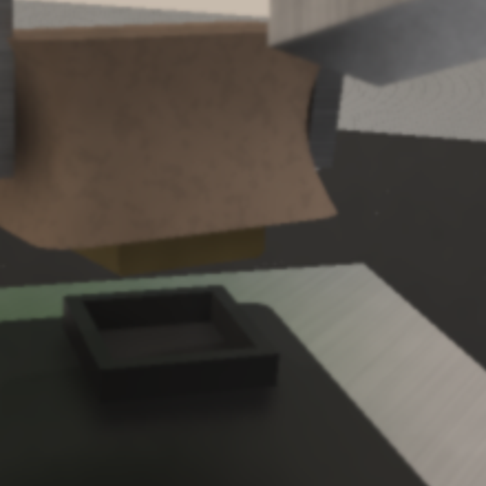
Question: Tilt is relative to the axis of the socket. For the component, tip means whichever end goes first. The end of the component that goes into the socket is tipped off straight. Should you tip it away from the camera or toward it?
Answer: away

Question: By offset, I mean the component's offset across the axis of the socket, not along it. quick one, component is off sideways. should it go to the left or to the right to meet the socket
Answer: to the right

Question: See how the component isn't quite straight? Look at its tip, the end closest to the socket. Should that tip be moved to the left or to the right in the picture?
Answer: Left

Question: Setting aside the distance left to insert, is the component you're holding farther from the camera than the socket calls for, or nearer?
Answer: Nearer

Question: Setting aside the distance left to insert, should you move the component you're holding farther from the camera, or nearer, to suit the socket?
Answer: Farther

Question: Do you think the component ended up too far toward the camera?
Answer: Yes
